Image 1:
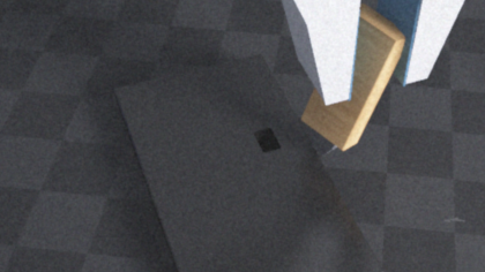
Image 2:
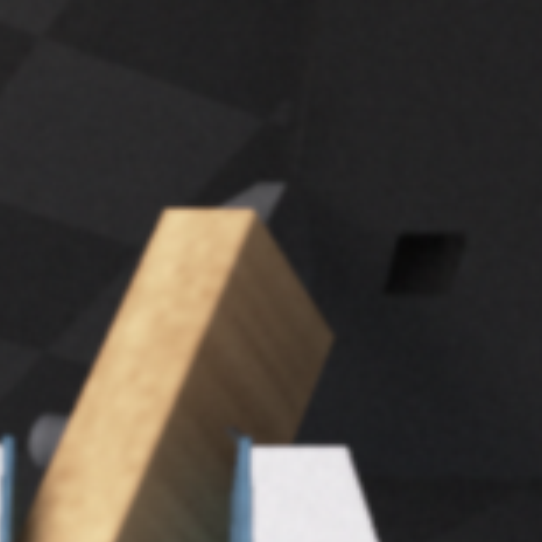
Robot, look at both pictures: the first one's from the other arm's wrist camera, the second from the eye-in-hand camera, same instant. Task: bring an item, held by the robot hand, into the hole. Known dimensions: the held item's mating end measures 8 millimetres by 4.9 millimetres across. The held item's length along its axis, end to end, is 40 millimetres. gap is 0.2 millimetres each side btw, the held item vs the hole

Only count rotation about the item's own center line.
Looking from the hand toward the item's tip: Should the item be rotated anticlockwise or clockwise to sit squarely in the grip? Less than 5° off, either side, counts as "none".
Clockwise
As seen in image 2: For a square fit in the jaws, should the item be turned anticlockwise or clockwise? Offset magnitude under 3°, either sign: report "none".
Clockwise
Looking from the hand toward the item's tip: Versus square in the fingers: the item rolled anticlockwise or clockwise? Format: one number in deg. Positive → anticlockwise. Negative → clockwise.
29.6
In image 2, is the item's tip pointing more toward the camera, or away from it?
Away
